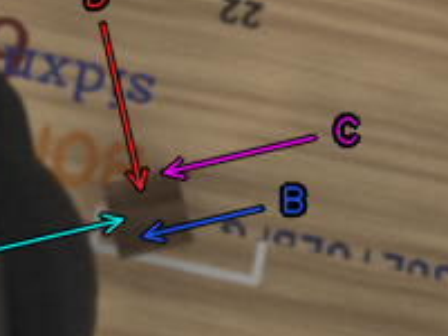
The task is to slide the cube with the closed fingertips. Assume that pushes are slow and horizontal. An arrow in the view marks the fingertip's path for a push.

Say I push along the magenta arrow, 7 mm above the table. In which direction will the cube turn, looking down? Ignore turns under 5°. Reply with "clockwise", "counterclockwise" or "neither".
counterclockwise
